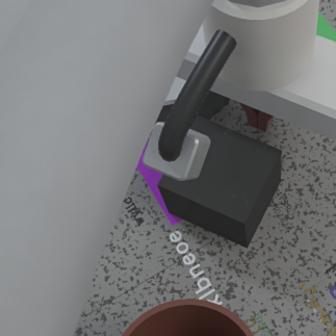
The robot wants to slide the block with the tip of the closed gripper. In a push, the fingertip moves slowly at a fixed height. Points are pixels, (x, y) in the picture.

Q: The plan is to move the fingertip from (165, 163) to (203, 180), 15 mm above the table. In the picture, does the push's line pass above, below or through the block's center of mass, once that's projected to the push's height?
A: Through it

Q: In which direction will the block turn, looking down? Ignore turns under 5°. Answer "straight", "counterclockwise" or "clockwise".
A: straight
